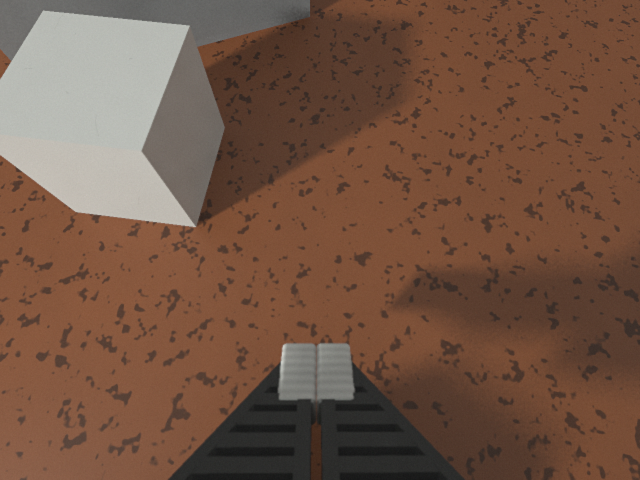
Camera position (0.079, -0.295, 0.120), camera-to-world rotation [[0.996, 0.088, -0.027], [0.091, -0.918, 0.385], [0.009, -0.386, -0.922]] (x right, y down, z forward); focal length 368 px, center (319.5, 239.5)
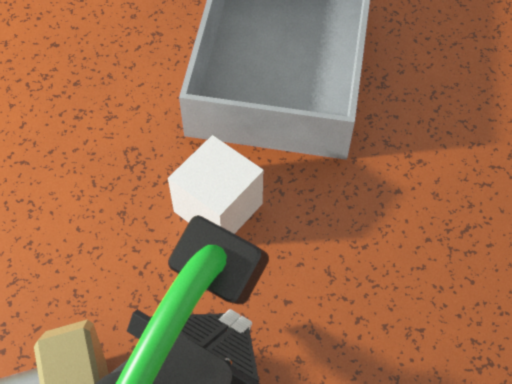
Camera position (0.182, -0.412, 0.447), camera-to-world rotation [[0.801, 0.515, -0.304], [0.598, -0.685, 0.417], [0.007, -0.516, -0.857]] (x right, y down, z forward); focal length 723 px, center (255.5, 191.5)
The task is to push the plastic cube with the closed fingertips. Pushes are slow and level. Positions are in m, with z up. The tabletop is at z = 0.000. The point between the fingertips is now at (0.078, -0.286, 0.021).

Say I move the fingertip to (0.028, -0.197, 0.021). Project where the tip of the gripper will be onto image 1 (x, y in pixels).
(200, 81)

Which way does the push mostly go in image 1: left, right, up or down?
up

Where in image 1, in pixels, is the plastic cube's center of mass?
(126, 128)

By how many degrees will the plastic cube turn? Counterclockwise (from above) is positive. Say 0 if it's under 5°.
23

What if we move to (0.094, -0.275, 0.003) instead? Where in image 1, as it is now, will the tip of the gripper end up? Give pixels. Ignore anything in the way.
(370, 331)

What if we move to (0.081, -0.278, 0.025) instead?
(331, 323)

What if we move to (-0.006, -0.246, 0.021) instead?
(55, 194)
